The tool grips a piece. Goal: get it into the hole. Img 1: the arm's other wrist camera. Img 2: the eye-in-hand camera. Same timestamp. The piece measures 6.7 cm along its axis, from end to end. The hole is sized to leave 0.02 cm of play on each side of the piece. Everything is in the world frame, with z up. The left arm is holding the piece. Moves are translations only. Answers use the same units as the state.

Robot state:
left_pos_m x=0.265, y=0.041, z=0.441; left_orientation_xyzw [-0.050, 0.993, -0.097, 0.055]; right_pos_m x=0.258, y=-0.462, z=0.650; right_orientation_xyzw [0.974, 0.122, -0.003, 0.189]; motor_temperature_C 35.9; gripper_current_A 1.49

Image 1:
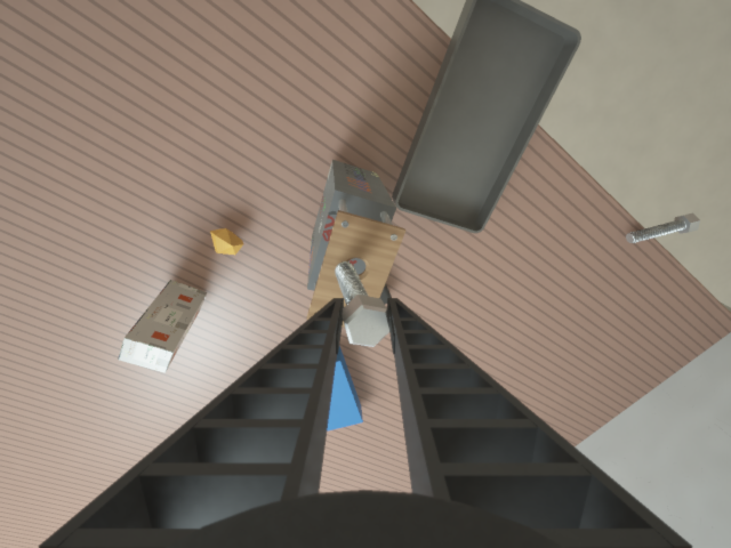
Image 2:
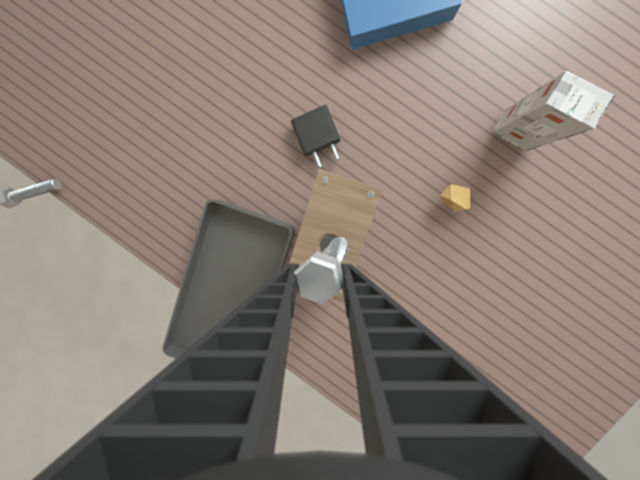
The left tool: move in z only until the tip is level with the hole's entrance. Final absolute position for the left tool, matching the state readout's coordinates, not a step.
x=0.265, y=0.041, z=0.440
